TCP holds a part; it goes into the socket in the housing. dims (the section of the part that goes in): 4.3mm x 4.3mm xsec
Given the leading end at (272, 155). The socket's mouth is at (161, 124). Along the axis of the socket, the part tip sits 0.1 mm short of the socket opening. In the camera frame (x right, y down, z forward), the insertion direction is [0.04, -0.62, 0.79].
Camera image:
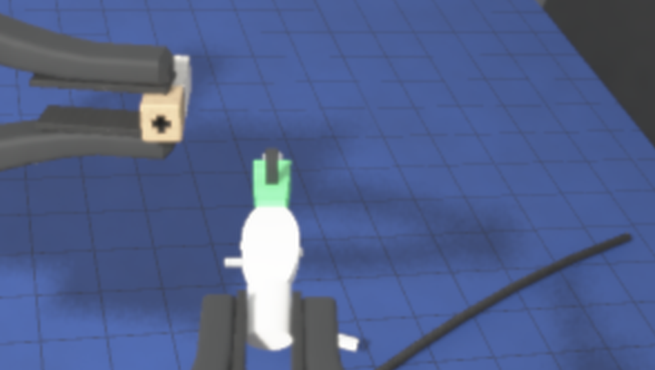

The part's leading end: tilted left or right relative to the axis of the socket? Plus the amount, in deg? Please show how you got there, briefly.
Leading end at (272, 155)
50 mm back along its center line: (269, 280)
If it were straight, that would be at (269, 280)
The difference has a component of 0.0 px right
At about 5.33 px/mm, that's 0.0 / 5.33 = 0.0 mm
Its rear end leans asin(0.0 / 50) = 0° that way
Final answer: 0 deg
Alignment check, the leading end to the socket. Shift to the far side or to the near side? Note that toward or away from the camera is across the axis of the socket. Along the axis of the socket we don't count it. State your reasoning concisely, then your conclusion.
Leading end at (272, 155), socket at (161, 124)
Gap along the axis ≈ 0.1 mm
Pushed straight in, it lands at (272, 154)
Its miss has a component of 16.8 px to the far side
Scale that way ≈ 4.04 px/mm
Offset = 16.8 / 4.04 = 4.2 mm
Final answer: Near side
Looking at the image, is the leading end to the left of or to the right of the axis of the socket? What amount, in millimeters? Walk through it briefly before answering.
Leading end at (272, 155), socket at (161, 124)
Gap along the axis ≈ 0.1 mm
Pushed straight in, it lands at (272, 154)
Its miss has a component of 114.3 px right
Scale that way ≈ 4.45 px/mm
Offset = 114.3 / 4.45 = 25.7 mm
Final answer: 25.7 mm right
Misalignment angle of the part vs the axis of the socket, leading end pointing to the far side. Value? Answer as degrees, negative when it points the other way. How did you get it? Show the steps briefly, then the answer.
Leading end at (272, 155)
50 mm back along its center line: (269, 280)
If it were straight, that would be at (269, 280)
The difference has a component of 0.0 px to the far side
At about 4.42 px/mm, that's 0.0 / 4.42 = 0.0 mm
Its rear end leans asin(0.0 / 50) = 0° that way
Final answer: 0
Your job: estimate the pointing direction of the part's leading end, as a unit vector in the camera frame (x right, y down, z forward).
[0.04, -0.62, 0.79]
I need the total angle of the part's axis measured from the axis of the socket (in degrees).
0
